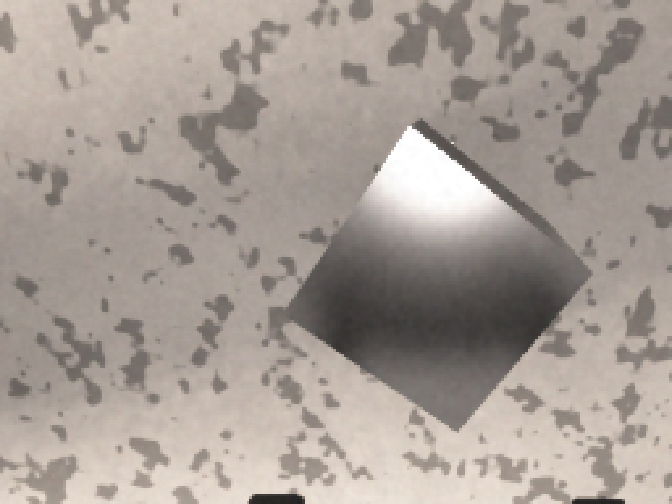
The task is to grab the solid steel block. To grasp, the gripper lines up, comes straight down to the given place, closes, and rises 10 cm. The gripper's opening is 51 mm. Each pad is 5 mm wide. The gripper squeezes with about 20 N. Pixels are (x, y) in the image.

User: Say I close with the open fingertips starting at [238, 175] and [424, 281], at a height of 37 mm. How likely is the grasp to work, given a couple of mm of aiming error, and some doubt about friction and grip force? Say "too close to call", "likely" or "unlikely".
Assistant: unlikely
